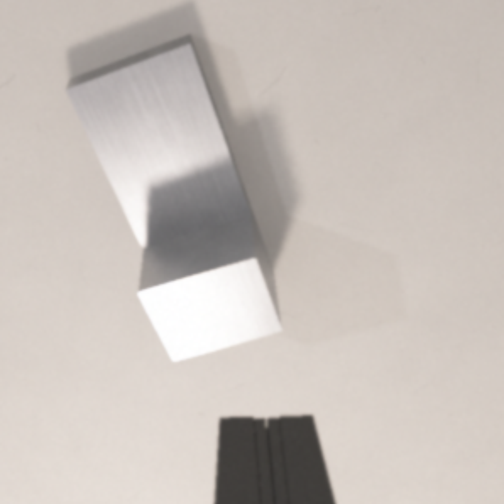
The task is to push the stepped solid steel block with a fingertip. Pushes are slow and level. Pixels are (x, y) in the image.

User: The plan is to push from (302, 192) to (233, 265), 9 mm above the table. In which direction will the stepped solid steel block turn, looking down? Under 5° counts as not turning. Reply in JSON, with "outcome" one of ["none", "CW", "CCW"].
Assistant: {"outcome": "CW"}
